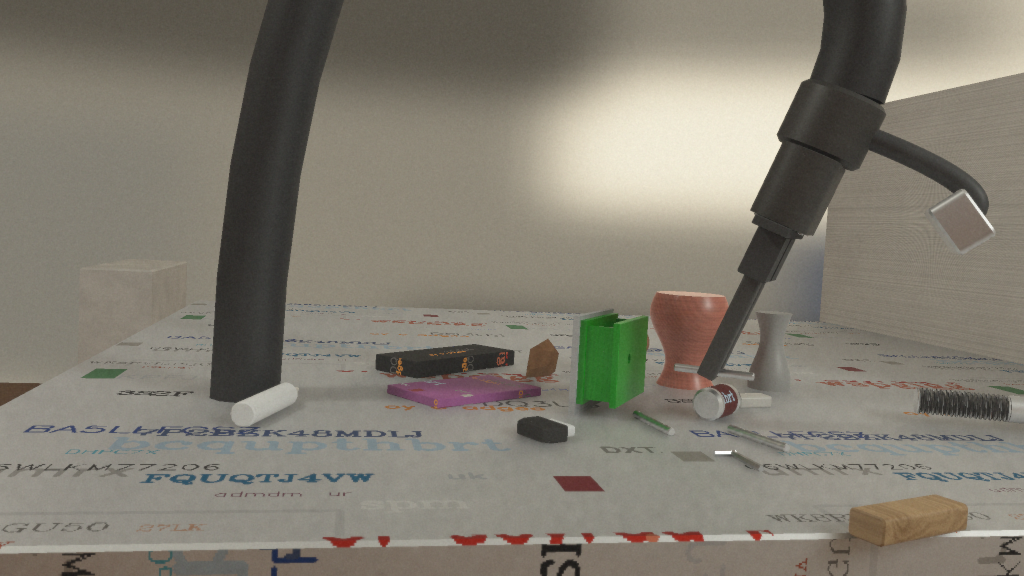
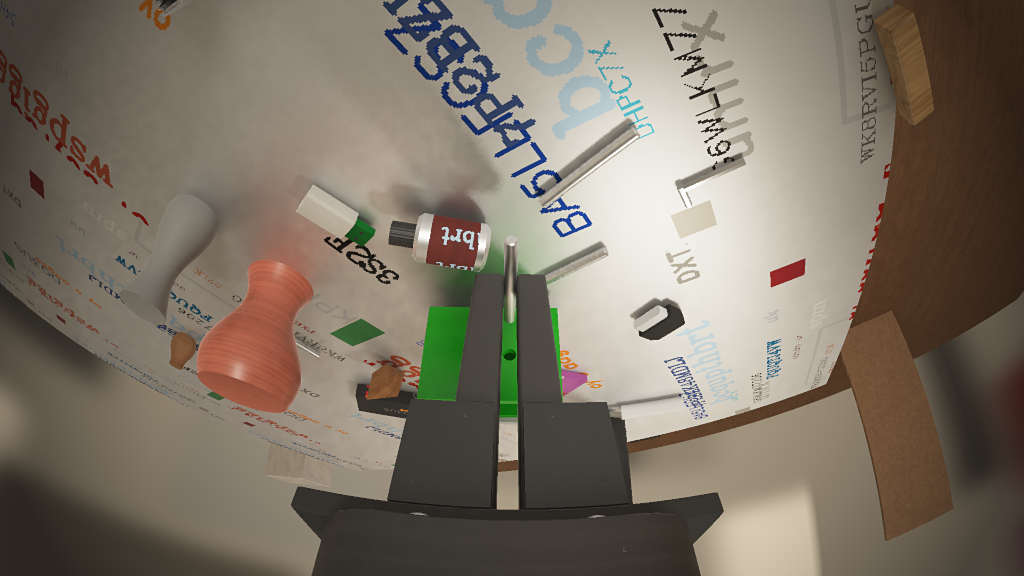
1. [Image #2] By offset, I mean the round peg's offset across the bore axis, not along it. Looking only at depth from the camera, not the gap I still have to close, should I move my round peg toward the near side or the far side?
Toward the near side.
